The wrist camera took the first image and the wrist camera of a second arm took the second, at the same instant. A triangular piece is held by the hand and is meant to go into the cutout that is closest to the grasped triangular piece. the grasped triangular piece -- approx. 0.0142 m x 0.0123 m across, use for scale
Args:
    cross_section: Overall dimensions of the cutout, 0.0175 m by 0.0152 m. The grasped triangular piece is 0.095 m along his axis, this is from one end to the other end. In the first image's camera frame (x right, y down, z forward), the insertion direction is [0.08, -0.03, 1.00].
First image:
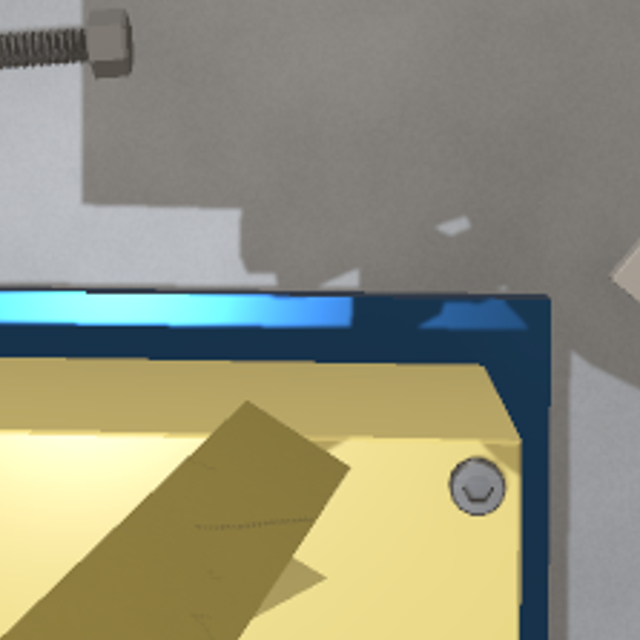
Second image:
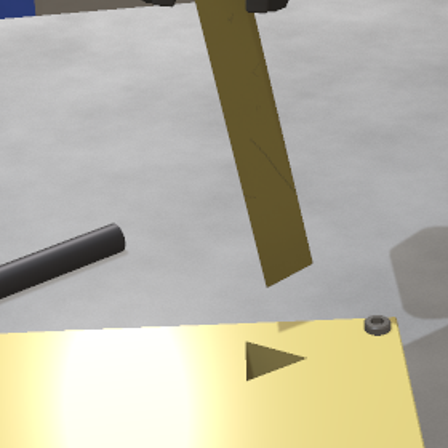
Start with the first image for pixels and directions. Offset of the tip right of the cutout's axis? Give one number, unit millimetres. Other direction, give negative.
+5

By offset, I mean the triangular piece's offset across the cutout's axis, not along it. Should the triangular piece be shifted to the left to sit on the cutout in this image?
Yes

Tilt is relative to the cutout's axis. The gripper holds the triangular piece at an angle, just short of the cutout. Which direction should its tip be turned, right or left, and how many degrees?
Left, 10 degrees

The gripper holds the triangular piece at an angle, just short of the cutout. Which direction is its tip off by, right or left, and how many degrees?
Right, 10 degrees

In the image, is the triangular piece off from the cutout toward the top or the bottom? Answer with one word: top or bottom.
top

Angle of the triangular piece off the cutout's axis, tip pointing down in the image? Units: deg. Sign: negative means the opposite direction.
-2

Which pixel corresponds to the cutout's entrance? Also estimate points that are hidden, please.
(246, 575)

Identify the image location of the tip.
(281, 462)

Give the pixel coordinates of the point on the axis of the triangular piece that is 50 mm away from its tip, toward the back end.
(160, 611)

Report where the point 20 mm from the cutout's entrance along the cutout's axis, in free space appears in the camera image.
(237, 628)

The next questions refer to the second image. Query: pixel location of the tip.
(281, 270)

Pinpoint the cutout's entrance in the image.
(266, 359)

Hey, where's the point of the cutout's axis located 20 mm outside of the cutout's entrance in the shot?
(263, 287)

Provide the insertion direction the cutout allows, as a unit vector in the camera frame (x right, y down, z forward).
[0.03, 0.95, 0.30]

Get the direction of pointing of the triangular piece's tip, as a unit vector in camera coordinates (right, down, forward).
[0.21, 0.92, 0.34]

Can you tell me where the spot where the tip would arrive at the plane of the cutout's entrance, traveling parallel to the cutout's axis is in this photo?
(283, 320)

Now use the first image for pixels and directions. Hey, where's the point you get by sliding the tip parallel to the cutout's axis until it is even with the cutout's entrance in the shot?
(285, 435)
